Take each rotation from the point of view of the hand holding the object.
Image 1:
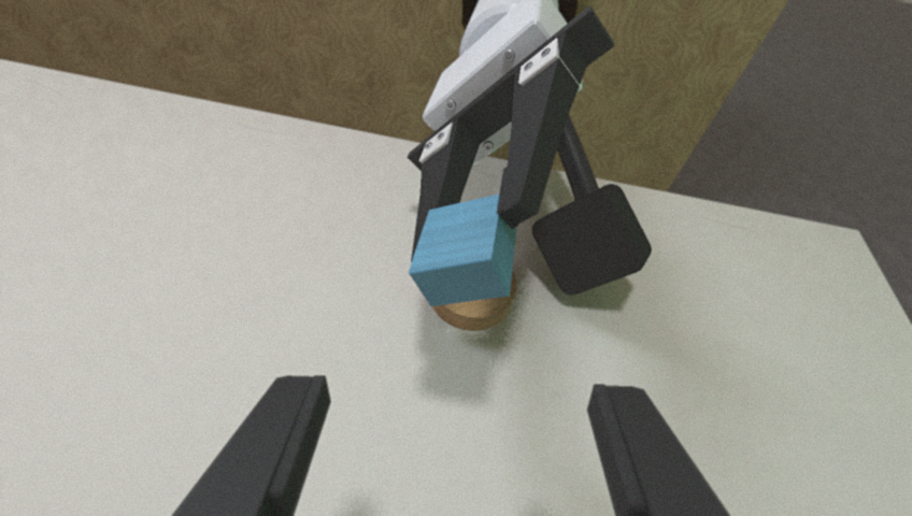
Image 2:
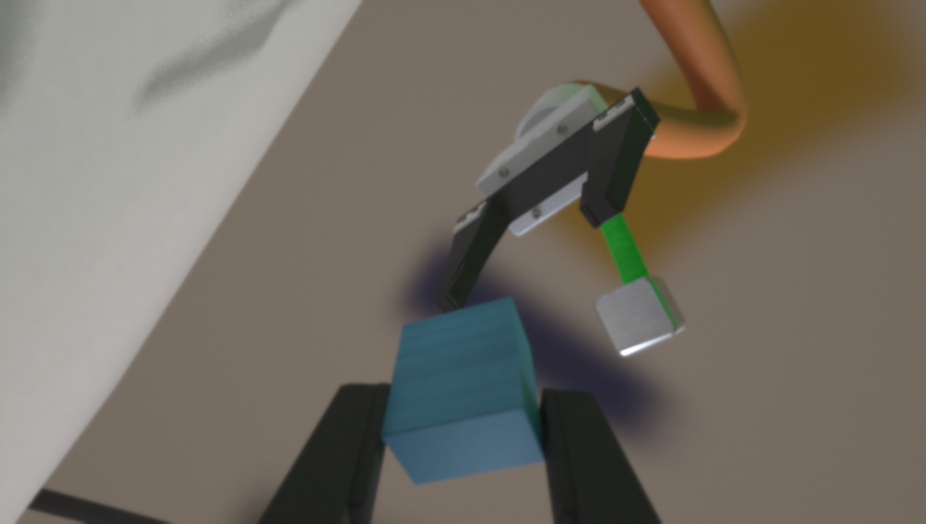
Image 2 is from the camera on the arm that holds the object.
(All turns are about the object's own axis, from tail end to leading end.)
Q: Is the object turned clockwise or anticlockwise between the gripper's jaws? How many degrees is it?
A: 20 degrees anticlockwise
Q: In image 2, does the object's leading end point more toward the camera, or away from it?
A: away
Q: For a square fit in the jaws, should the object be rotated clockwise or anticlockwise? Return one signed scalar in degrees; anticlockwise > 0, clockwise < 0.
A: -20
